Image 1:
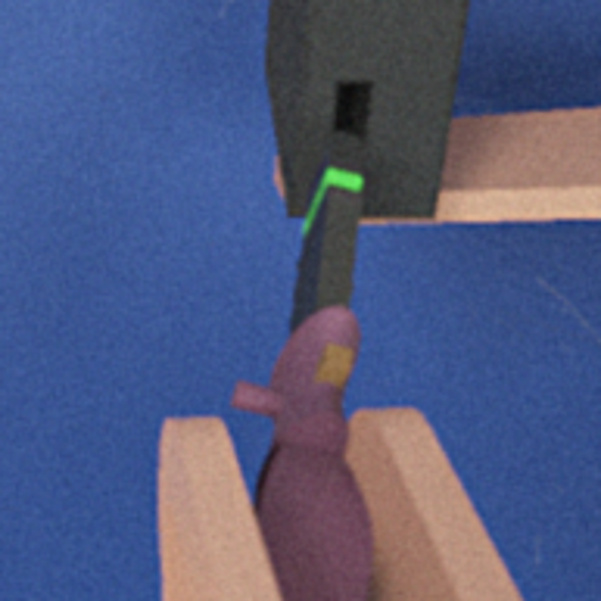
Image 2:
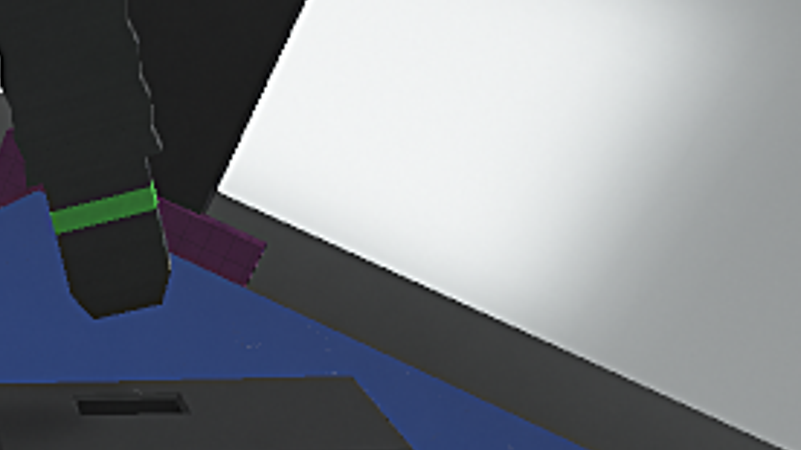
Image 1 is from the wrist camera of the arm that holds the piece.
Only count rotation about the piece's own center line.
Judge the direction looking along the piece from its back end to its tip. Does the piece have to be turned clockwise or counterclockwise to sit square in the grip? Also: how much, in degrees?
9° counterclockwise
